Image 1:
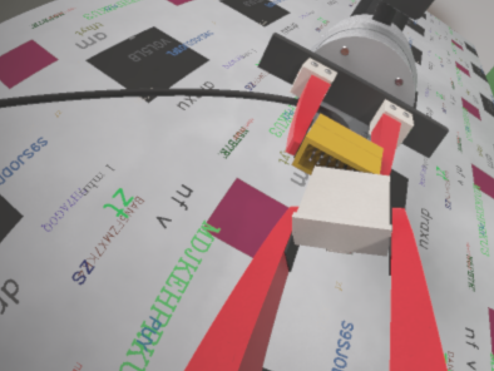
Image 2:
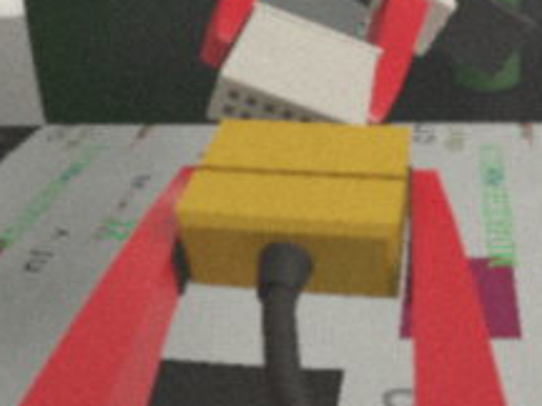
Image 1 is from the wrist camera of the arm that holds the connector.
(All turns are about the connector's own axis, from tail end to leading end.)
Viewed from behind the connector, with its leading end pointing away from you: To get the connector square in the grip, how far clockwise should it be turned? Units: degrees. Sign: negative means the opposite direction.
-8
